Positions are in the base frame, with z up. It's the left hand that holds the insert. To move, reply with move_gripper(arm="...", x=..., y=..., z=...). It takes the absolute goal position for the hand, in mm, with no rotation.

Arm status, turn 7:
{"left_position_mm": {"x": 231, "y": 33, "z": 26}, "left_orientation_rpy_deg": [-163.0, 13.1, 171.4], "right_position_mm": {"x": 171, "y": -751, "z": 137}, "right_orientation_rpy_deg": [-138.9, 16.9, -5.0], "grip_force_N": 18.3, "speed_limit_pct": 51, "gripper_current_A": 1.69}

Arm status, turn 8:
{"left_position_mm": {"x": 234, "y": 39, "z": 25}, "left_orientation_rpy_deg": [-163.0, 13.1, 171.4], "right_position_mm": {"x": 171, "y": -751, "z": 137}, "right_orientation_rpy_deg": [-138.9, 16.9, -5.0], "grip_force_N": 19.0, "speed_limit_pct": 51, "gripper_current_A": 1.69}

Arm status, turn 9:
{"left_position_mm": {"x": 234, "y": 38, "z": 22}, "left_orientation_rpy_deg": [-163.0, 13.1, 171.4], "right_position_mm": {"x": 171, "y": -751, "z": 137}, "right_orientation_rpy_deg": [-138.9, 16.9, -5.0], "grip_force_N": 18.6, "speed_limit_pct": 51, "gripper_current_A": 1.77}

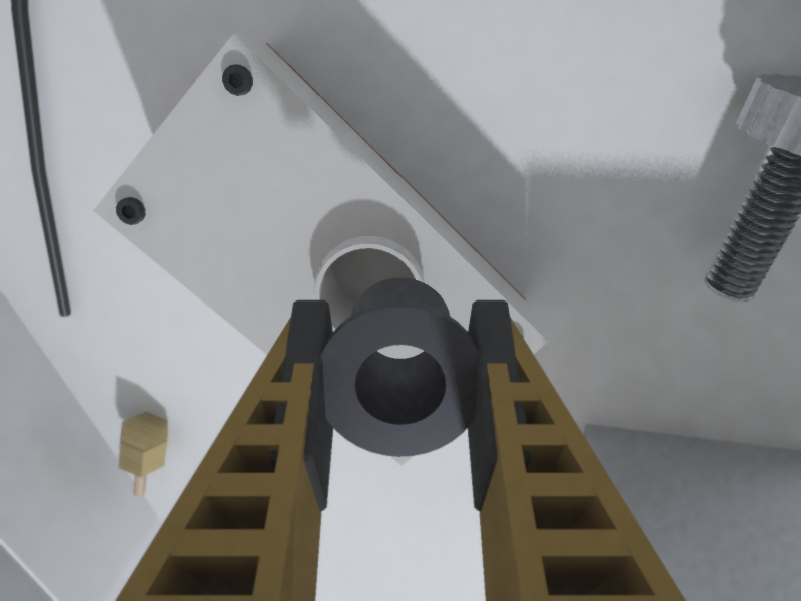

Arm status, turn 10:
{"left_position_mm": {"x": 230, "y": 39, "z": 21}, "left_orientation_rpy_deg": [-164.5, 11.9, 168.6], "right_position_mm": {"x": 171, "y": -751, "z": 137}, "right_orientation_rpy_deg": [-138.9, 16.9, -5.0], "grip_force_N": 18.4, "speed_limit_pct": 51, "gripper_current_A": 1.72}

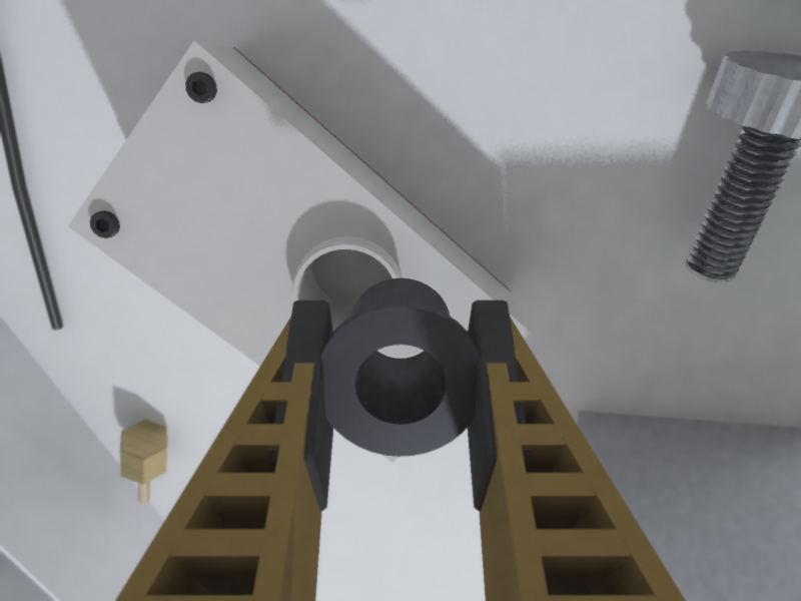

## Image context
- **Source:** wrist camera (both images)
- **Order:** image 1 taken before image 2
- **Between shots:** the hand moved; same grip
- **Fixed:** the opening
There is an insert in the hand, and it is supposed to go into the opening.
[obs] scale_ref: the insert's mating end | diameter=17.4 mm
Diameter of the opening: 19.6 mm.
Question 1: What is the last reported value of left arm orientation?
[-164.5, 11.9, 168.6]
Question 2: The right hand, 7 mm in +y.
move_gripper(arm="right", x=171, y=-744, z=137)
